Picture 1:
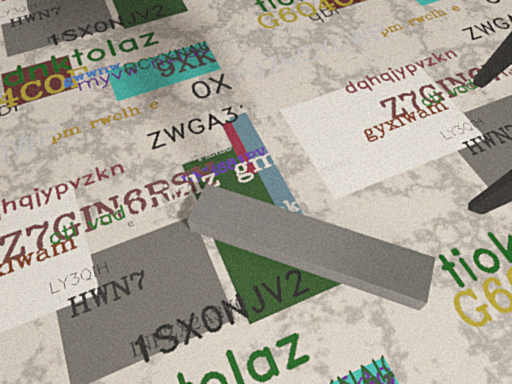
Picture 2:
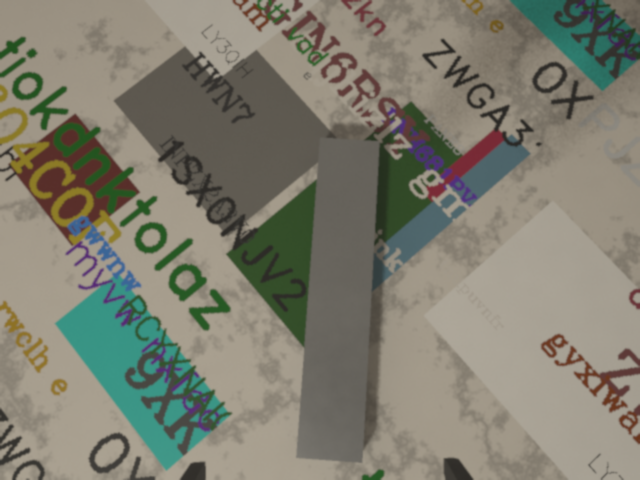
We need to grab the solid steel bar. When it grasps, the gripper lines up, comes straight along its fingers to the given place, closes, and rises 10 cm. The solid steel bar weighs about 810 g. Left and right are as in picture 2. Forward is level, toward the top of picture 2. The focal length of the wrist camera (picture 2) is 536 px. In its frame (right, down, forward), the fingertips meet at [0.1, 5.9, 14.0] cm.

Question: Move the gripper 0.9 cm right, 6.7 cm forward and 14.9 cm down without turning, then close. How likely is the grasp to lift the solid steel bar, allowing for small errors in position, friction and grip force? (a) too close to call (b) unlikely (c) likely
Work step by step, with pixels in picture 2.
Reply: Open fingertips: [283, 278] and [395, 276]
Their height above the table: 1.1 cm
Way in: clear.
The fingers overlap it by 0.7 cm from their tips.
Width at the pads: 3.4 cm
Once gripped, the pads press on it about 5° from head-on.
Weight: about 810 g
Center of mass: [339, 292]
The pads can hold that.
Answer: c

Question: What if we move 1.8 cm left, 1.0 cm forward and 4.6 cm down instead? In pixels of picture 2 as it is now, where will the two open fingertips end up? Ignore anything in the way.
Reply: [182, 408] and [360, 405]

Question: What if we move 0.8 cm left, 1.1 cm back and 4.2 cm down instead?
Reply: [207, 475] and [392, 472]

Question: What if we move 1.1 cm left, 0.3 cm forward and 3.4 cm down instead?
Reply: [195, 436] and [386, 433]
